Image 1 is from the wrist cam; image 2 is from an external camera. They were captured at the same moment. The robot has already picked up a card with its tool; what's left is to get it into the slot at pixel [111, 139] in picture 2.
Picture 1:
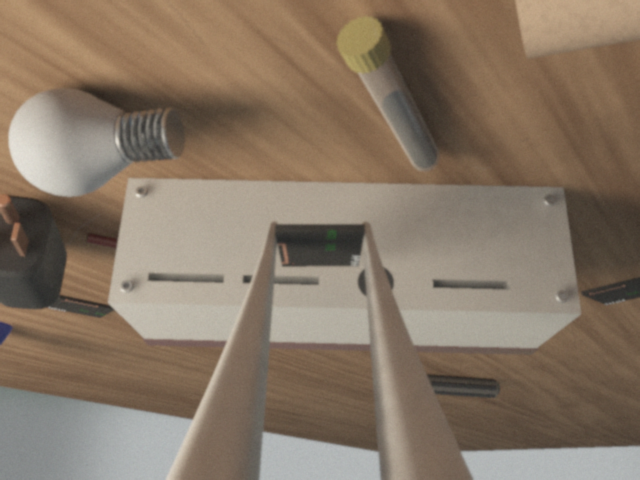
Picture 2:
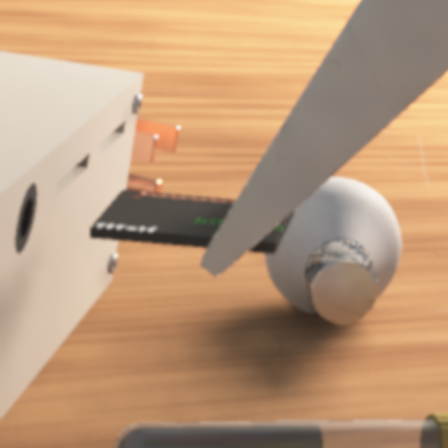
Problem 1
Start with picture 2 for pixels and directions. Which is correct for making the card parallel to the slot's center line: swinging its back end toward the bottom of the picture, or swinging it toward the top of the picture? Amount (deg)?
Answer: 4° down
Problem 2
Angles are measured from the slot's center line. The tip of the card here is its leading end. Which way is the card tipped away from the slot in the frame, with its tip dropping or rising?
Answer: dropping
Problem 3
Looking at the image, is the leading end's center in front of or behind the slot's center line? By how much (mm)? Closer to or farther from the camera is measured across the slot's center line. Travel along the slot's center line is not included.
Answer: 41.7 mm in front
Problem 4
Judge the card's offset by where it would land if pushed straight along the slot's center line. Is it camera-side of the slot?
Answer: Yes.
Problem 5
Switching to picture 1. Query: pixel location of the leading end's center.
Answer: (320, 263)
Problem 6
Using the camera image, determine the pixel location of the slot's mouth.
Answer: (186, 277)
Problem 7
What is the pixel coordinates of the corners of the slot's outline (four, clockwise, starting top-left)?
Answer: (148, 272), (224, 274), (223, 282), (147, 281)
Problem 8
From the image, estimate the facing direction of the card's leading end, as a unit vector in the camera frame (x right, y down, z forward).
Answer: [0.01, 0.34, 0.94]
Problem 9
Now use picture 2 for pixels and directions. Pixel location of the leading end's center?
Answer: (105, 212)
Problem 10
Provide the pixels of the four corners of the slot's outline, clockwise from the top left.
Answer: (97, 145), (125, 119), (123, 133), (95, 160)
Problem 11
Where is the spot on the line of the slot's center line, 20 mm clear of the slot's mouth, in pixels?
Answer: (210, 154)
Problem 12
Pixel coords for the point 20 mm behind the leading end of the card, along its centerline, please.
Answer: (218, 222)
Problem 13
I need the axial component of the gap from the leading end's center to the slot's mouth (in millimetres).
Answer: 9.5
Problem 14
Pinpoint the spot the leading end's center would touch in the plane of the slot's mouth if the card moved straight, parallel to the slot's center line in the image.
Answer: (52, 204)
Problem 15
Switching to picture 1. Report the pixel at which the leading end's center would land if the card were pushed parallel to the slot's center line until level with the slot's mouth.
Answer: (320, 274)
